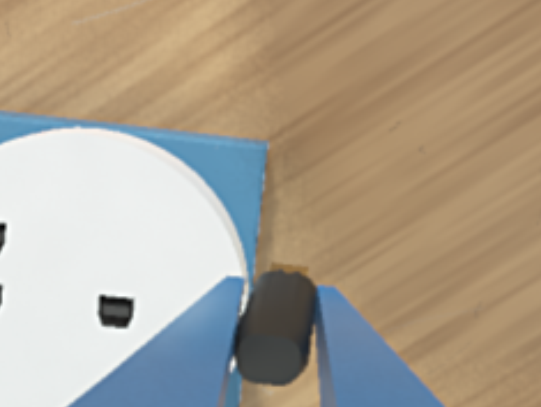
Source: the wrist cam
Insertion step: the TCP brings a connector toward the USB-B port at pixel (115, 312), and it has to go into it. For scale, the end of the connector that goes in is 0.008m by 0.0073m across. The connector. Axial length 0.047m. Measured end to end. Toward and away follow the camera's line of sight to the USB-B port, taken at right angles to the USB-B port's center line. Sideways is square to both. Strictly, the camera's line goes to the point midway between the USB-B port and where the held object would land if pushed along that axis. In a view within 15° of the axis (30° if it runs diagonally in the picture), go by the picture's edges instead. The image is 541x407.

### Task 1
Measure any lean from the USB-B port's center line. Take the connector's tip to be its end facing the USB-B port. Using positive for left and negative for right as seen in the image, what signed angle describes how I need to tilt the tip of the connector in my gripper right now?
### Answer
4°
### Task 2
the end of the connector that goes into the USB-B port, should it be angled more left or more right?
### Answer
left
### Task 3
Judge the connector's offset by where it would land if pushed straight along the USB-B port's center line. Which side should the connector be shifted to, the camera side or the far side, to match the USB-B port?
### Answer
The far side, 24 mm.
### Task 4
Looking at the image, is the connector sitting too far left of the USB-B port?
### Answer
No
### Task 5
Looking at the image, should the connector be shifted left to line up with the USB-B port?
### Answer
Yes
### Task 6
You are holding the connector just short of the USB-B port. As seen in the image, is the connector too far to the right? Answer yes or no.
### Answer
Yes
